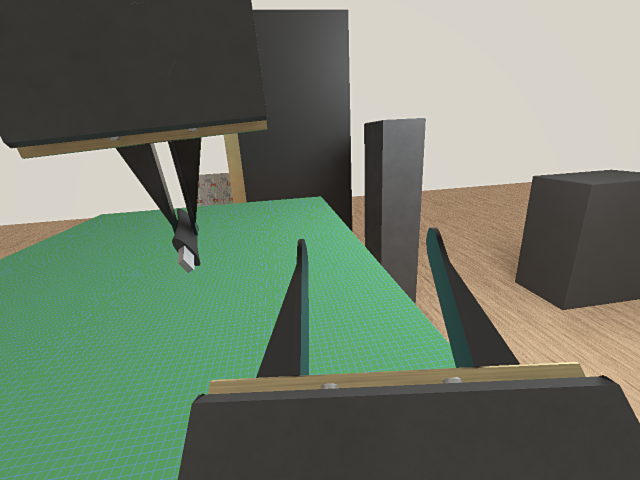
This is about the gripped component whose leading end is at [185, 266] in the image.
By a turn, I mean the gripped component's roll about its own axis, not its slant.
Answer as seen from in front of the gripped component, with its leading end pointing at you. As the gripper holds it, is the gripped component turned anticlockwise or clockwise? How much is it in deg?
anticlockwise, 25.4 deg
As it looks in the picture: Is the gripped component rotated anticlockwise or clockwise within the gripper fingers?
anticlockwise
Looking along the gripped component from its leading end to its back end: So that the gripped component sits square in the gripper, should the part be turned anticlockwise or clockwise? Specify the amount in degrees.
clockwise, 25.4 deg
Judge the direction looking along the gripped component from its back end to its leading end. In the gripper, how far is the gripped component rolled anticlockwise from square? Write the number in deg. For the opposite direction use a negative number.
-25.4
